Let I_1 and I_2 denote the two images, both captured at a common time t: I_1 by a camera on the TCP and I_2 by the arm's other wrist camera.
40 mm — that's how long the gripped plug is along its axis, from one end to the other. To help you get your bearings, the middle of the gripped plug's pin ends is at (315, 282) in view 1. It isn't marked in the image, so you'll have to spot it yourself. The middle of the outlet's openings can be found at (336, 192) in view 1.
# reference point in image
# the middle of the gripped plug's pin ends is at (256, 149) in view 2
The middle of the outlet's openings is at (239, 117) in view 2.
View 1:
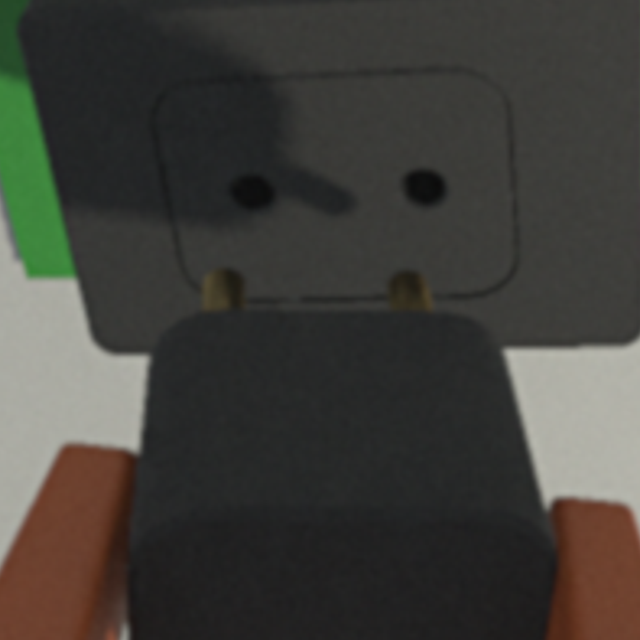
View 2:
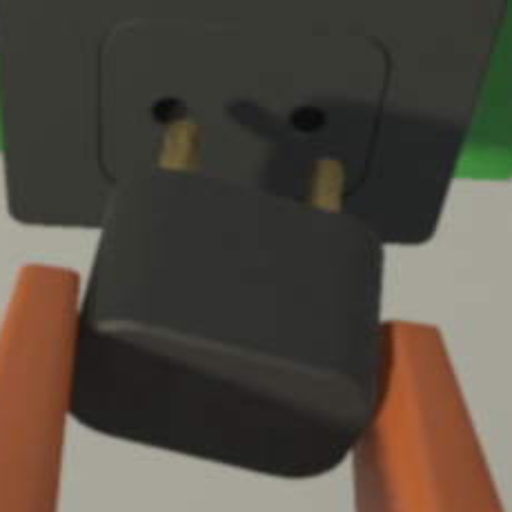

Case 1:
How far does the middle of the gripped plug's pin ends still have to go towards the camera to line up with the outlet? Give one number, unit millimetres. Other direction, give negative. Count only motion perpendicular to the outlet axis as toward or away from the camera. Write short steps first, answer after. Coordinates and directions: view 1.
View 1: leading end at (315, 282), outlet at (336, 192)
View 2: leading end at (256, 149), outlet at (239, 117)
Let g be the gap along the axis, d the offset away from view 1's camera, and s the offset to the right in view 1
s ≈ -1.1 mm
In view 1 it looks 9.4 mm out along the axis: 0.62 g + 0.78 d = 9.4
In view 2 it looks 4.1 mm out along the axis: 0.65 g - 0.72 d - 0.22 s = 4.1
Solving: g = 10.3 mm, d = 3.9 mm
=> +3.9
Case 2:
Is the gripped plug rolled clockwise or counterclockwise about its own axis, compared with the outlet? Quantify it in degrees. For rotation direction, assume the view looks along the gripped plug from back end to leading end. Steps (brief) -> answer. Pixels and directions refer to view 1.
Across its leading end, its midline runs from (204, 281) to (426, 284)
Matched to the outlet, that would run from (206, 295) to (426, 269)
So it's rolled about 9° clockwise
=> clockwise, 9°
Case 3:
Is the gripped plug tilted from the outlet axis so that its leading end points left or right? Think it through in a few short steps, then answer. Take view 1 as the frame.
Leading end at (315, 282)
30 mm back along its center line: (333, 516)
If it were straight, that would be at (286, 530)
The difference has a component of 44.8 px right
At about 11.94 px/mm, that's 44.8 / 11.94 = 3.8 mm
Its back end leans asin(3.8 / 30) = 7° that way, so its leading end points left
=> left
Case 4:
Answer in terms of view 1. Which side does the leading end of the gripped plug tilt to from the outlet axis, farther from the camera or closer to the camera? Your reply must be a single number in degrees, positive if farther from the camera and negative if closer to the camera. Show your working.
If it were straight, the gripped plug would be seen about 42° from end-on
It's seen about 39° from end-on
Its back end leans 42 - 39 = 3° closer to the camera, so its leading end points farther from the camera
=> +3
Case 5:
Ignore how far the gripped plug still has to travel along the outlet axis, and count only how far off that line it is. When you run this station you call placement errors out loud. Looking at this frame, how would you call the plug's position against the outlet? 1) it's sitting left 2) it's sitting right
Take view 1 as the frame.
1
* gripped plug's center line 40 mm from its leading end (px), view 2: (212, 407)
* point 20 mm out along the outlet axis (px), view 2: (240, 222)
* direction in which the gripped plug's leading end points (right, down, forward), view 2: [0.14, -0.76, 0.63]
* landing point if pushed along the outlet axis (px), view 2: (255, 98)
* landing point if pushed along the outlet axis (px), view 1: (323, 218)
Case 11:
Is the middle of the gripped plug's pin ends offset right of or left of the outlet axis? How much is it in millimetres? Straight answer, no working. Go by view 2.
right, 2.3 mm
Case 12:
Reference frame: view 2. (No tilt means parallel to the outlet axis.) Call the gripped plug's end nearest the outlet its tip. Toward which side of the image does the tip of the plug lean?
Right
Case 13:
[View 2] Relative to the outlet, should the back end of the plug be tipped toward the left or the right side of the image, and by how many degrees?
Toward the right side, 8 degrees
